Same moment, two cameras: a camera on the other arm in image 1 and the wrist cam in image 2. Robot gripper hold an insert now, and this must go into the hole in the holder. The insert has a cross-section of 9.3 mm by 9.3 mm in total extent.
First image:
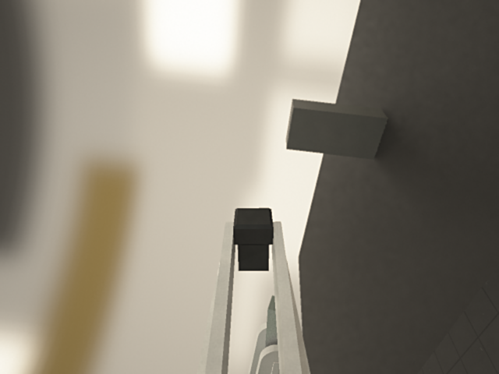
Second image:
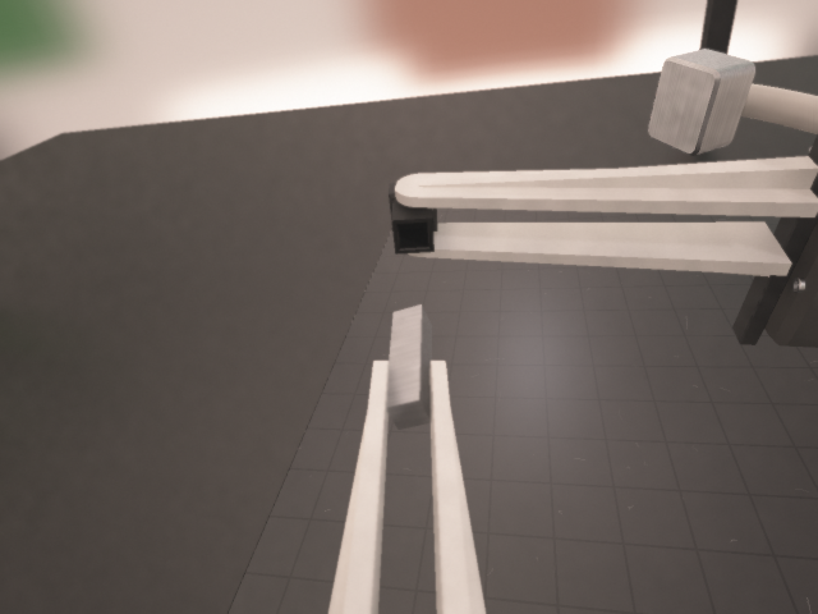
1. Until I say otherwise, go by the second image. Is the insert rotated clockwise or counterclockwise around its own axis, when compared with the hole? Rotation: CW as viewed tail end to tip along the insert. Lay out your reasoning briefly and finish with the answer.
Across its tip, its midline runs from x=399, y=322 to x=427, y=315
Matched to the hole, that would run from x=398, y=319 to x=427, y=318
So it's rolled about 17° counterclockwise
Answer: counterclockwise

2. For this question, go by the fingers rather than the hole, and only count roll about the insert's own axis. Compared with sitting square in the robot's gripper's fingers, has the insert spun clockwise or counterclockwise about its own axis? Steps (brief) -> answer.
Across its tip, its midline runs from x=399, y=322 to x=427, y=315
Square in the fingers, that would run from x=397, y=318 to x=427, y=319
So it's rolled about 21° counterclockwise
Answer: counterclockwise

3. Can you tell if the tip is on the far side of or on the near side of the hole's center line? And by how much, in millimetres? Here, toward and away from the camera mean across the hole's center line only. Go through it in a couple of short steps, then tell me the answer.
The second image: tip at x=412, y=319, hole at x=413, y=236
The first image: tip at x=279, y=304, hole at x=253, y=261
Let g be the gap along the axis, d the offset away from the second image's camera, and s the offset to the right in the second image
s ≈ 0.2 mm
In the second image it looks 25.2 mm out along the axis: 0.55 g + 0.84 d = 25.2
In the first image it looks 20.7 mm out along the axis: 0.78 g - 0.05 d + 0.62 s = 20.7
Solving: g = 27.2 mm, d = 12.2 mm
Answer: 12.2 mm to the far side
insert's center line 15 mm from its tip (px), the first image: x=277, y=325
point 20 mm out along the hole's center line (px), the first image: x=253, y=294
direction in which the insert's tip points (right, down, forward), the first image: [0.02, -0.90, -0.44]
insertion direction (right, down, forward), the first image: [-0.01, -0.90, -0.43]
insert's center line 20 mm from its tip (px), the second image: x=410, y=365
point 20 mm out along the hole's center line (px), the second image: x=412, y=273
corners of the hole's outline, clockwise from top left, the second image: x=397, y=225, x=427, y=223, x=428, y=247, x=400, y=249
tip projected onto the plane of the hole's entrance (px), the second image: x=413, y=267
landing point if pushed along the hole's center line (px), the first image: x=280, y=260

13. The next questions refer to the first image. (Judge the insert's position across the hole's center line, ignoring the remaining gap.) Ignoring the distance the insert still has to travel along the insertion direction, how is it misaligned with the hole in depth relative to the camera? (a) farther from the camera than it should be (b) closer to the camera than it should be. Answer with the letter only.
a
